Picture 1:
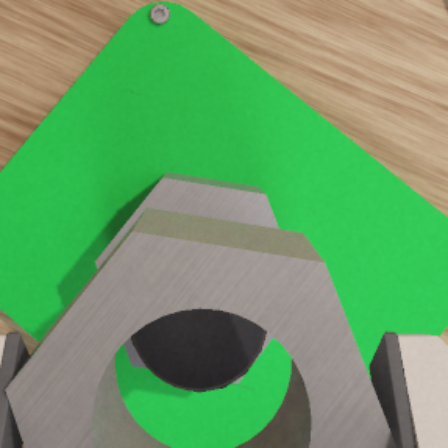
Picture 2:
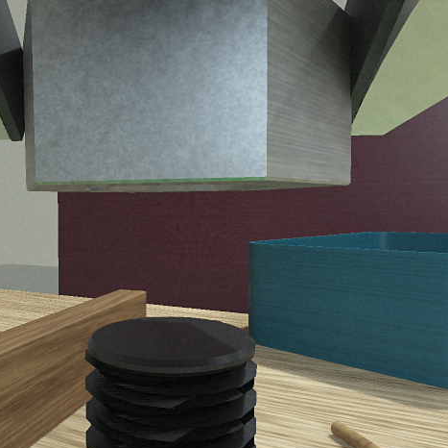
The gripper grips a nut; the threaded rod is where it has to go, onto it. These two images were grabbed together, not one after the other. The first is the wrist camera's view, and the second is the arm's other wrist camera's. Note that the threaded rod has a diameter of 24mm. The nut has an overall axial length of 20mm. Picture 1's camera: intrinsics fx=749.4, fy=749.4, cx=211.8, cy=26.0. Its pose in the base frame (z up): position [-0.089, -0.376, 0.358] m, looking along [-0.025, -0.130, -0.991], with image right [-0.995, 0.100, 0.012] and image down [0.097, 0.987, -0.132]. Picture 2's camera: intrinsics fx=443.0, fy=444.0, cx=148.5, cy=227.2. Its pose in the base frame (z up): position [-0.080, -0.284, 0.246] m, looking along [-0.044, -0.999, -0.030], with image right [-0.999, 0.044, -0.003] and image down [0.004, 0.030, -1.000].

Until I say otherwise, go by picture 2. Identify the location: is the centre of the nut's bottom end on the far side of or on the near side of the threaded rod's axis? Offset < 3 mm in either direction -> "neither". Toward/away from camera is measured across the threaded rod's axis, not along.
neither

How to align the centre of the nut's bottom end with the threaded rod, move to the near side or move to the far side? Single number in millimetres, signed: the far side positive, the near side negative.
0.5

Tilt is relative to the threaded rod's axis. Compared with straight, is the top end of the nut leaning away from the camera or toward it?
Toward

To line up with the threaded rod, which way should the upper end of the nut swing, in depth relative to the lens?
Away from the lens

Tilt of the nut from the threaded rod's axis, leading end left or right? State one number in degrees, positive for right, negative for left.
0

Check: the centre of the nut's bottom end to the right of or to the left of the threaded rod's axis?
right

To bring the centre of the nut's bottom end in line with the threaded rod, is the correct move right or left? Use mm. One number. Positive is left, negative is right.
0.7
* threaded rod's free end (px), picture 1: [198, 319]
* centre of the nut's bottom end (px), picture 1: [203, 360]
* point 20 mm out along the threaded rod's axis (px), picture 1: [198, 355]
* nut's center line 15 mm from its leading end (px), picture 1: [202, 403]
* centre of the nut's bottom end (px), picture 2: [175, 188]
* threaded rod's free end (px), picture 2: [170, 334]
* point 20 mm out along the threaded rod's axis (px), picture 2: [170, 190]
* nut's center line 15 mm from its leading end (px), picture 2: [174, 76]
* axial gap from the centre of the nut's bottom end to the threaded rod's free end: 20.2 mm
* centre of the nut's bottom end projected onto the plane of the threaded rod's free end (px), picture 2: [175, 335]
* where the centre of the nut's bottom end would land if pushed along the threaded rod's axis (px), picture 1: [203, 322]
